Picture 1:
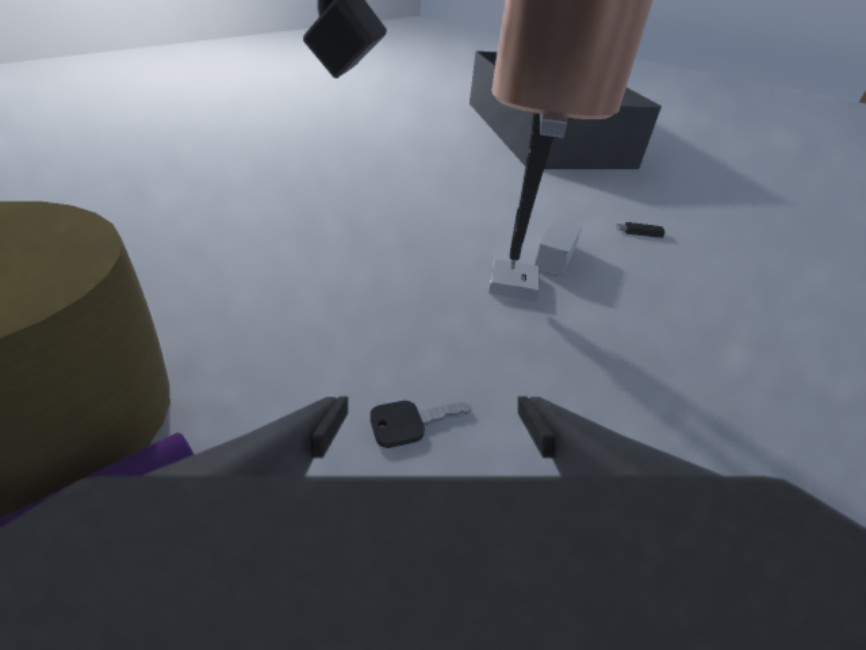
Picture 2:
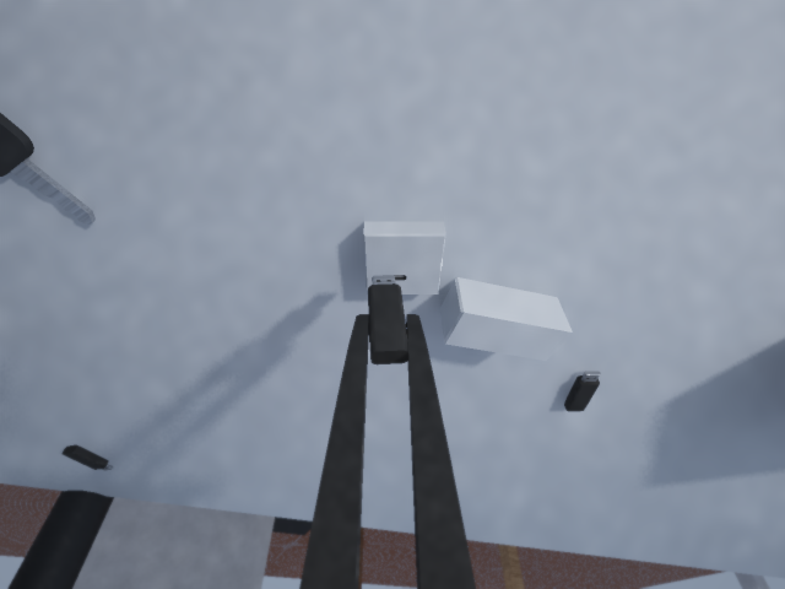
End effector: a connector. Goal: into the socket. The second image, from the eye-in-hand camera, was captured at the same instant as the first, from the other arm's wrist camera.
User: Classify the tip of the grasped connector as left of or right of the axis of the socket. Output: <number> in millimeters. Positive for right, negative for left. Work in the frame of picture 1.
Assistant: -8.4
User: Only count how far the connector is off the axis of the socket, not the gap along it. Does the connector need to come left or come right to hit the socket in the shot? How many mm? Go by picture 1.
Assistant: Right, 8.4 mm
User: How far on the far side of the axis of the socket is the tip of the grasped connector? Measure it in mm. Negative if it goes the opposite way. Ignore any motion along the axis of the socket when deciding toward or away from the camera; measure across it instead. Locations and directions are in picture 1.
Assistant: -5.3
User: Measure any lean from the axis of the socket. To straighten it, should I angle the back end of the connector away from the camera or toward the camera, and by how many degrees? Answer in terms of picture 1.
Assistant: Toward the camera, 3 degrees
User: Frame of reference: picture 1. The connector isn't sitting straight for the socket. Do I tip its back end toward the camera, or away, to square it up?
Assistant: Toward
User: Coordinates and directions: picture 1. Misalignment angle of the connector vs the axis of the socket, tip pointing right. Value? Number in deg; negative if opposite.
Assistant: +2
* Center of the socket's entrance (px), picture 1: (523, 277)
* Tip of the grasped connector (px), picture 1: (512, 266)
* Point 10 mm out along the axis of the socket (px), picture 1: (527, 264)
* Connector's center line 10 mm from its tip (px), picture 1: (515, 251)
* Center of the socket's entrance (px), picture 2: (395, 277)
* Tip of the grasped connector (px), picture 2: (383, 277)
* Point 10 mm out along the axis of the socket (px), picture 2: (395, 295)
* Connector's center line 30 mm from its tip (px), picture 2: (388, 341)
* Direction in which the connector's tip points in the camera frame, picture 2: [-0.06, -0.69, 0.73]
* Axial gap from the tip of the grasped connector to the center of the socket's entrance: 9.6 mm
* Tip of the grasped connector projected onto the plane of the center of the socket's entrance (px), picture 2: (383, 260)
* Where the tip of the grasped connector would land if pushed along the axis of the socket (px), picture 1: (509, 279)
